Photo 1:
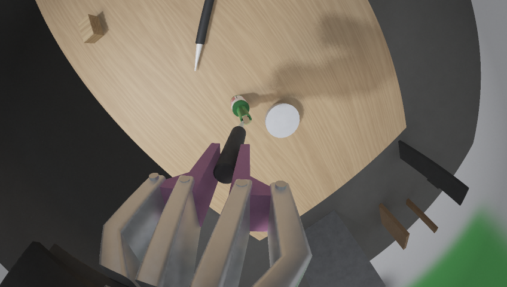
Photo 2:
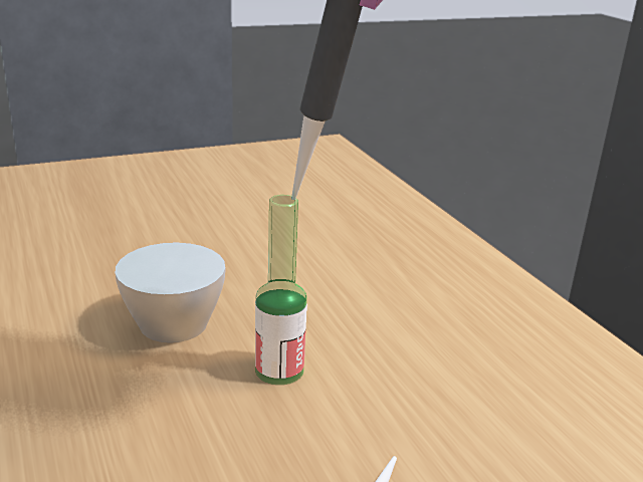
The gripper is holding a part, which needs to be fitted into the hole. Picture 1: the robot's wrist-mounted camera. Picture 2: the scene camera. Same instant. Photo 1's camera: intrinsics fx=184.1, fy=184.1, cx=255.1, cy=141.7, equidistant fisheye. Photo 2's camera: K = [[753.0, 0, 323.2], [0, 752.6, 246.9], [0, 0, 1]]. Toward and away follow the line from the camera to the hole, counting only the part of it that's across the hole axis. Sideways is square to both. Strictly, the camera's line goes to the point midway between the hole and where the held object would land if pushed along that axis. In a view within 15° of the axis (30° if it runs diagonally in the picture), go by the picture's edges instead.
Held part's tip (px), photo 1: [242, 121]
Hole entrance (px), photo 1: [246, 119]
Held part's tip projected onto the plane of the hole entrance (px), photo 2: [293, 199]
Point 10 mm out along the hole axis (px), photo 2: [284, 177]
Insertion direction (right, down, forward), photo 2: [-0.05, 0.89, 0.45]
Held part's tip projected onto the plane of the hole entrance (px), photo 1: [242, 121]
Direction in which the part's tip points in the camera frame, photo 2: [-0.24, 0.81, 0.53]
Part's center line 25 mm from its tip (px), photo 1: [240, 128]
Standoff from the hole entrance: 0.4 mm

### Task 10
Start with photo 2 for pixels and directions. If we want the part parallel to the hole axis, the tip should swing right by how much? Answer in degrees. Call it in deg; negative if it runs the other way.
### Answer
11
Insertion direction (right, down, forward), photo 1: [-0.19, -0.42, 0.89]
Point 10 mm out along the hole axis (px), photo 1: [247, 122]
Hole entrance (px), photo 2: [283, 199]
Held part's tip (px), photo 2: [293, 198]

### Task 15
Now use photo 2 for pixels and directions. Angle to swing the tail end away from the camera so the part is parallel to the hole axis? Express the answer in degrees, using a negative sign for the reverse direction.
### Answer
7

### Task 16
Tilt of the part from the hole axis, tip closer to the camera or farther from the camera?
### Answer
Farther
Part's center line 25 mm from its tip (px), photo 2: [307, 146]

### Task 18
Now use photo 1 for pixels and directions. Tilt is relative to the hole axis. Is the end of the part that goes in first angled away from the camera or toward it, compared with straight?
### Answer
away

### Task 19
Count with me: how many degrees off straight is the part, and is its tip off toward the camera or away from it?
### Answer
8 degrees, away from the camera.

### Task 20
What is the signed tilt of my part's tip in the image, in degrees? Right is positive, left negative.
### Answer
10°

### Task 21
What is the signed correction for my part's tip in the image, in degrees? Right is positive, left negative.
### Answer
-10°

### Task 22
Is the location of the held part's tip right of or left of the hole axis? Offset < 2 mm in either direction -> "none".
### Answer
Left

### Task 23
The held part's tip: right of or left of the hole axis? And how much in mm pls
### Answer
4.1 mm left
